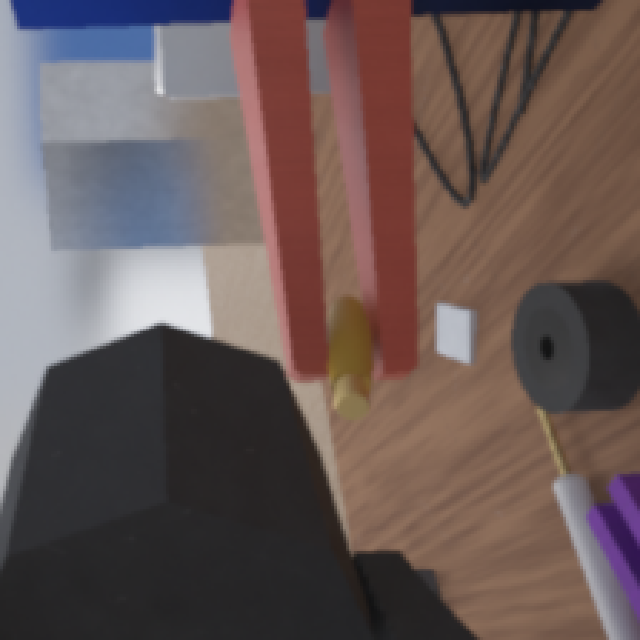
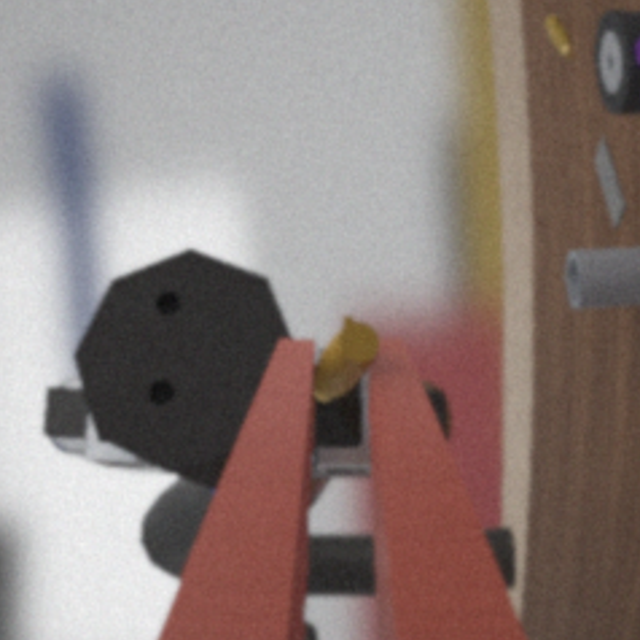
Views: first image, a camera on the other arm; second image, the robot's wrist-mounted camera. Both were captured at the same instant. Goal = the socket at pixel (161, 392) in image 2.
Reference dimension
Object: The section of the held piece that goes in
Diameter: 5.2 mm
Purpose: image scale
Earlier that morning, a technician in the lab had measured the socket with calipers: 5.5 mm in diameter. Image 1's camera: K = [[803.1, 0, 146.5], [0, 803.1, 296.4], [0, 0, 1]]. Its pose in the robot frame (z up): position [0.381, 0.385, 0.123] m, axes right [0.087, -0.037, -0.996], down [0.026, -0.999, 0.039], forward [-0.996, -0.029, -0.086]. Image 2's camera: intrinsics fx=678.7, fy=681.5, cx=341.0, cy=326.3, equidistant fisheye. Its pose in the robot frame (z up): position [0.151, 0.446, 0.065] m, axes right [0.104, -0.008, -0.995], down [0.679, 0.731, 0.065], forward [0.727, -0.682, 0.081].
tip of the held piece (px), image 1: (353, 407)
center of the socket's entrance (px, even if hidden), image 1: (140, 415)
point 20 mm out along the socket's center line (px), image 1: (141, 349)
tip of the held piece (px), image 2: (324, 388)
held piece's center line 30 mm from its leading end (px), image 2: (355, 347)
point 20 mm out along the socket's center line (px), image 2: (133, 368)
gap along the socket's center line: 0.0018 m
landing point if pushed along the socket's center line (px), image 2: (324, 390)
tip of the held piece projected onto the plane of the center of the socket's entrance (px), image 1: (355, 413)

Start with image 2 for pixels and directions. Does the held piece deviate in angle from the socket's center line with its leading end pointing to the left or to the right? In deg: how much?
left, 11 deg

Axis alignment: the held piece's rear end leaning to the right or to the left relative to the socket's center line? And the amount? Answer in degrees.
right, 11 deg

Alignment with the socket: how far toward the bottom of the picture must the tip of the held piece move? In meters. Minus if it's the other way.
+0.0008
